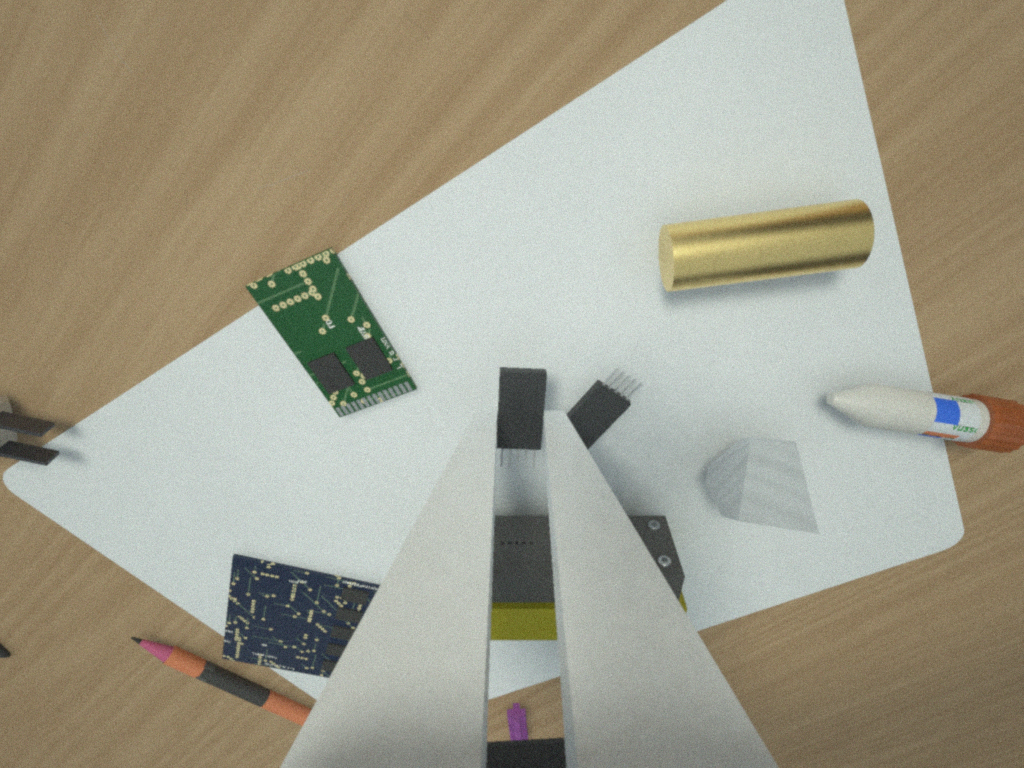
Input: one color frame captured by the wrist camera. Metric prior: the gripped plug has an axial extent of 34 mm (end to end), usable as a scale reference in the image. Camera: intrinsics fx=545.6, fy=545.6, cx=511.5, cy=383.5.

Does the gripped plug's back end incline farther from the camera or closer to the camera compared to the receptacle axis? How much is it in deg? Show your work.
If it were straight, the gripped plug would be seen about 49° from end-on
It's seen about 56° from end-on
Its back end leans 56 - 49 = 7° farther from the camera, so its tip points closer to the camera
Final answer: 7° farther
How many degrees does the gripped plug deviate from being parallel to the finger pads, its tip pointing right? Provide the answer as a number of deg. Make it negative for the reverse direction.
-3
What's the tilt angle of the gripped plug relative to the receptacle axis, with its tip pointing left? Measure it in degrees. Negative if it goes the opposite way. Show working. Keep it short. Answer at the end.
Tip at (517, 466)
30 mm back along its center line: (522, 381)
If it were straight, that would be at (518, 386)
The difference has a component of 4.5 px right
At about 3.46 px/mm, that's 4.5 / 3.46 = 1.3 mm
Its back end leans asin(1.3 / 30) = 2° that way, so its tip points left
Final answer: 2
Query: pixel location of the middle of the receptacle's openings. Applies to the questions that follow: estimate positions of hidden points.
(516, 542)
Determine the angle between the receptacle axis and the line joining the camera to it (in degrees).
42
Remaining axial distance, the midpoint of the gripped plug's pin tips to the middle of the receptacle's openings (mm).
33.6 mm
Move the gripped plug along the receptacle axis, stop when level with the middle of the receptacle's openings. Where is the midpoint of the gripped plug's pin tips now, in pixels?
(516, 540)
